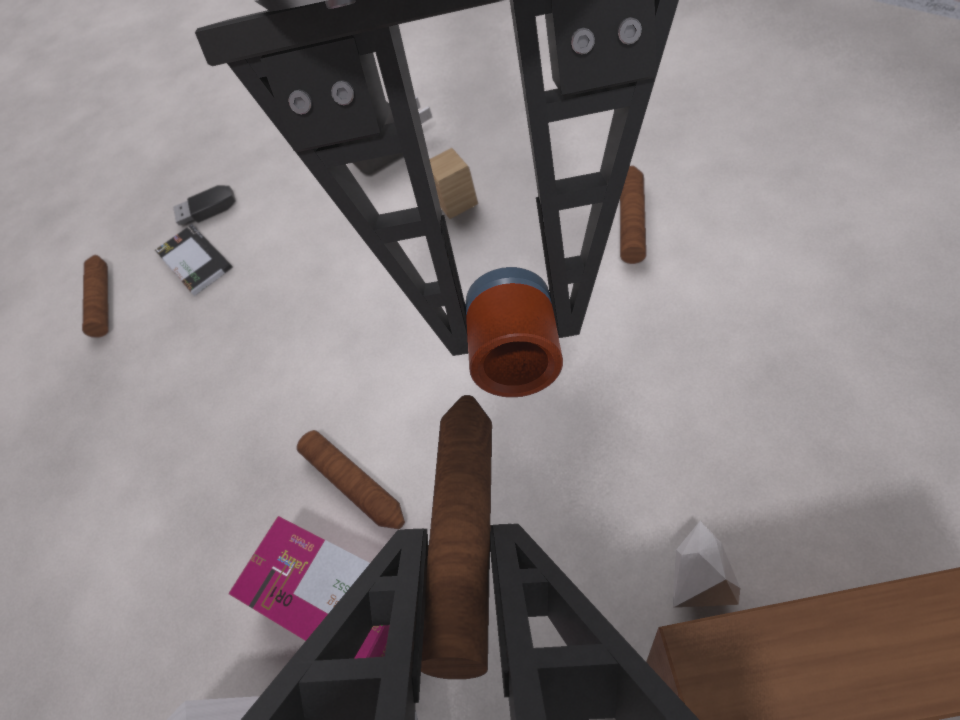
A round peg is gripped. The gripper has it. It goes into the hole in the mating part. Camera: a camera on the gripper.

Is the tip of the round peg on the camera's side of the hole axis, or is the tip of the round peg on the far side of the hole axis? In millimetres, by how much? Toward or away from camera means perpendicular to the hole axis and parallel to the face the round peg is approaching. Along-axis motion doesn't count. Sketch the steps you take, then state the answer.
Tip at (467, 400), hole at (516, 368)
Gap along the axis ≈ 4.2 mm
Pushed straight in, it lands at (466, 385)
Its miss has a component of 12.6 px away from the camera
Scale that way ≈ 3.06 px/mm
Offset = 12.6 / 3.06 = 4.1 mm
=> 4.1 mm to the far side
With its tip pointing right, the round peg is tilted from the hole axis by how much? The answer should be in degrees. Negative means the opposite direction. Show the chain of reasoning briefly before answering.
Tip at (467, 400)
50 mm back along its center line: (454, 644)
If it were straight, that would be at (479, 643)
The difference has a component of 25.5 px left
At about 6.31 px/mm, that's 25.5 / 6.31 = 4.0 mm
Its back end leans asin(4.0 / 50) = 5° that way, so its tip points right
=> 5
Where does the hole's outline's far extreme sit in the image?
(517, 389)
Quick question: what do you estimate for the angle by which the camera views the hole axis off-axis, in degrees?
48
